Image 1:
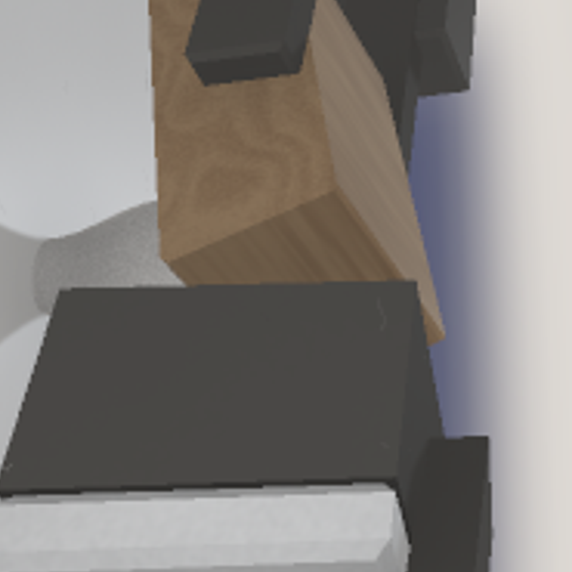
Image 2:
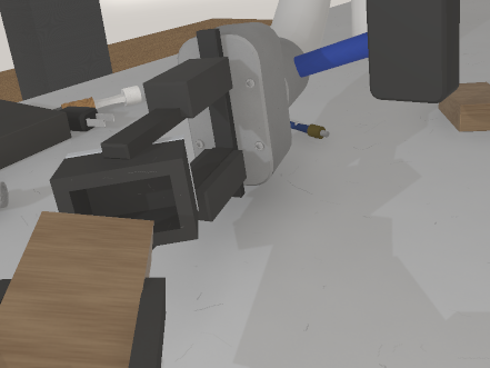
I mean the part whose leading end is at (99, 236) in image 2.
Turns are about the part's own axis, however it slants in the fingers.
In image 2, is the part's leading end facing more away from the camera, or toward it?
away
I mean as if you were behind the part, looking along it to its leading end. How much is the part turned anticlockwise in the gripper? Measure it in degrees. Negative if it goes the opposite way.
-5
